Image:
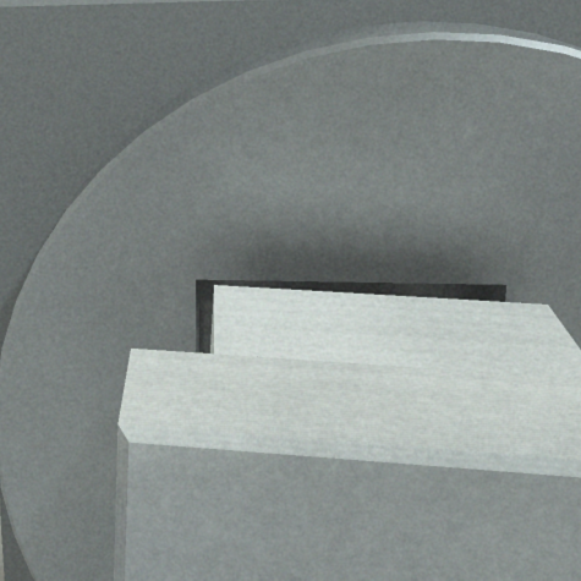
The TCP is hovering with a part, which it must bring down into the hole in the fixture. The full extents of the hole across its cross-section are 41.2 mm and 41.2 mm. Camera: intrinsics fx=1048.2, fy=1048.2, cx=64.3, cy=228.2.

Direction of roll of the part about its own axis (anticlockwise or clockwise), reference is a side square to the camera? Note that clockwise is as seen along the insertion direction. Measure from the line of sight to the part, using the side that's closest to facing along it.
Clockwise
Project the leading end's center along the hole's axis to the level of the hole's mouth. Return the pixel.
x=353, y=398
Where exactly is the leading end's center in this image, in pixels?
x=361, y=436
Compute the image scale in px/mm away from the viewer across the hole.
6.4
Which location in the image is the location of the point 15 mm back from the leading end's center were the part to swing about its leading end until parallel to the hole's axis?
x=374, y=496
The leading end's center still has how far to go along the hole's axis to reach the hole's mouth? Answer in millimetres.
11.1 mm
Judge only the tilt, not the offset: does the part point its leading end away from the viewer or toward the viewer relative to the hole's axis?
Toward
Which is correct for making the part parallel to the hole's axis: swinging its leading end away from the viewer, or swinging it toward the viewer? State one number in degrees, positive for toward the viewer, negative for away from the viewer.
-3
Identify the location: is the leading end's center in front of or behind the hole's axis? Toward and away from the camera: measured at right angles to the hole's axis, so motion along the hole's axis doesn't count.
In front
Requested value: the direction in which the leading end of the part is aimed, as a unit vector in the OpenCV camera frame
[0.14, -0.34, 0.93]
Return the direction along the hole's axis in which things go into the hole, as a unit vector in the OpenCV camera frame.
[0.16, -0.29, 0.94]
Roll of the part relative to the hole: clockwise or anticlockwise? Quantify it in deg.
3° clockwise
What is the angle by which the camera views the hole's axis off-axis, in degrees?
27
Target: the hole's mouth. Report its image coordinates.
x=342, y=418
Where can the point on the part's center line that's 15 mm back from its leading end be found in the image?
x=377, y=502
